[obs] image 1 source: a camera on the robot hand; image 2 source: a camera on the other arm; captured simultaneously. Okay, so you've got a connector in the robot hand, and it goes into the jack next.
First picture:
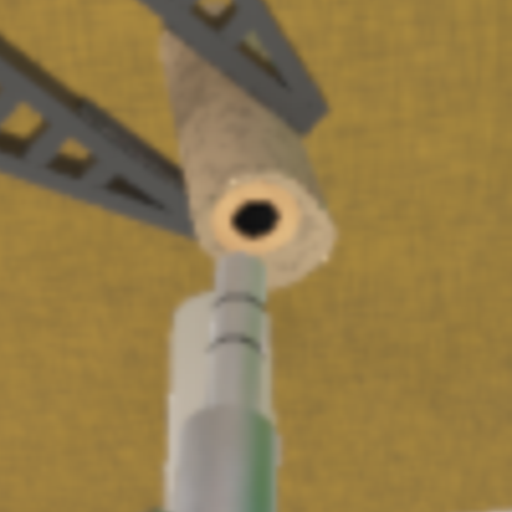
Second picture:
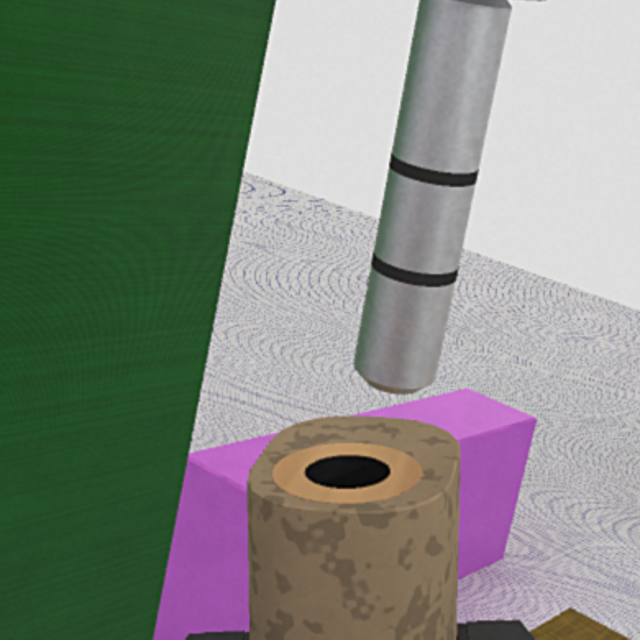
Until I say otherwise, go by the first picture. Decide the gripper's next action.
Tilt the connector's tail end 11° to the right, pivoting on its tip. Shift the connector 3.3 mm to the right and 1.2 mm toward the viewer. Then guide it straight in.
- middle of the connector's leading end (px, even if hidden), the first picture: (241, 266)
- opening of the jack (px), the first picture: (255, 219)
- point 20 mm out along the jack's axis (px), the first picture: (281, 313)
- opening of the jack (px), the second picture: (347, 471)
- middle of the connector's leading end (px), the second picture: (392, 381)
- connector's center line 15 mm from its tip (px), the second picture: (429, 192)
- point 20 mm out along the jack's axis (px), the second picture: (348, 218)
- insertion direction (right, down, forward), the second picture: [-0.02, 0.98, 0.20]
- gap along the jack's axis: 7.6 mm
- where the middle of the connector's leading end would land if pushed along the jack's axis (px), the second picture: (391, 476)
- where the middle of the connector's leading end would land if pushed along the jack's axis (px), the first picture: (233, 232)

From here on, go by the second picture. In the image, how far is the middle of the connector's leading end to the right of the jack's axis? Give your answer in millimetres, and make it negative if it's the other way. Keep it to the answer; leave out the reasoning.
3.4

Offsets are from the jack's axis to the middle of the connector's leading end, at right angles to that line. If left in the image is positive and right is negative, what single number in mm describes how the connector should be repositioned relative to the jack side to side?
+3.4 mm
